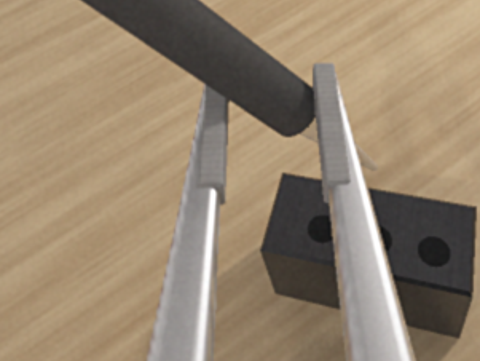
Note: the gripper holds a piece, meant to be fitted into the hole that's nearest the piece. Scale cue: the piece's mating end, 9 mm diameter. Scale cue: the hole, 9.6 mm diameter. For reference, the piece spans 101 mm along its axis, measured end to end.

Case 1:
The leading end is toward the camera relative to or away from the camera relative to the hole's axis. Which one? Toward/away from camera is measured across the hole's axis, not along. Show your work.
Leading end at (375, 168), hole at (376, 239)
Gap along the axis ≈ 38.1 mm
Pushed straight in, it lands at (375, 231)
Its miss has a component of 8.5 px away from the camera
Scale that way ≈ 3.04 px/mm
Offset = 8.5 / 3.04 = 2.8 mm
Answer: away

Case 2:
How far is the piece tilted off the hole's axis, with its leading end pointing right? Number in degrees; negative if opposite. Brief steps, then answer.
Leading end at (375, 168)
50 mm back along its center line: (248, 76)
If it were straight, that would be at (374, 40)
The difference has a component of 128.7 px left
At about 4.67 px/mm, that's 128.7 / 4.67 = 27.6 mm
Its tail end leans asin(27.6 / 50) = 34° that way, so its leading end points right
Answer: +34
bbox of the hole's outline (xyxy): [360, 225, 392, 254]
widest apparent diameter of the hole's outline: 32 px
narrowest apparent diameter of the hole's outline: 29 px
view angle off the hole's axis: 24°
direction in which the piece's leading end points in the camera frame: [0.68, 0.51, 0.52]
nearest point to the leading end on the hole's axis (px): (376, 177)
